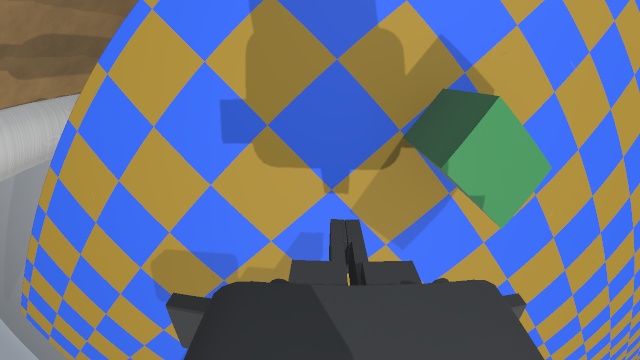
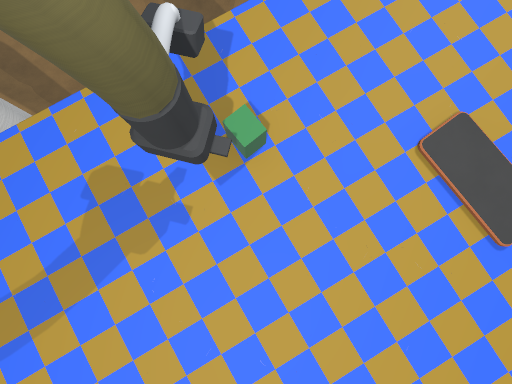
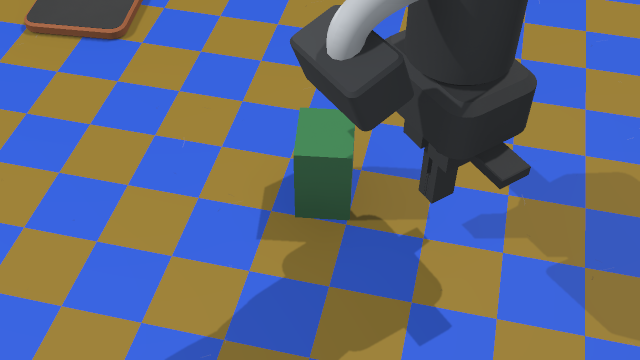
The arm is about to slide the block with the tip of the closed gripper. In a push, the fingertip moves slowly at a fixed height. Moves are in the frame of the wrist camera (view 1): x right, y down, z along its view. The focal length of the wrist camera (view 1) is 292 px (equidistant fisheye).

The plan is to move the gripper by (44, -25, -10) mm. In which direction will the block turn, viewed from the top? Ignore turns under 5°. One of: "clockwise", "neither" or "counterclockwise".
neither

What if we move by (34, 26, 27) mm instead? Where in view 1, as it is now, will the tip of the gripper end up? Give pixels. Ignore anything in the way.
(405, 272)

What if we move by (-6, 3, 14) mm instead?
(327, 236)

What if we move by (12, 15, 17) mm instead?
(367, 258)
